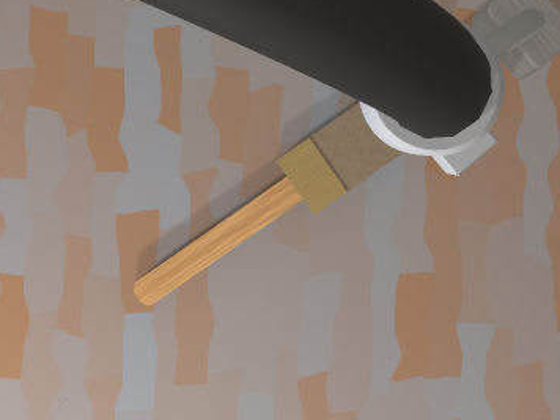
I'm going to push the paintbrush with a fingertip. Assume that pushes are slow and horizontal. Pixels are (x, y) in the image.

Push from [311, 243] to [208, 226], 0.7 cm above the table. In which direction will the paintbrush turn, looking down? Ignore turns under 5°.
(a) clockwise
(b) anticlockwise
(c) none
a

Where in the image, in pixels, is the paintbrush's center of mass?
[286, 193]

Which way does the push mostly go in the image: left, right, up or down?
left
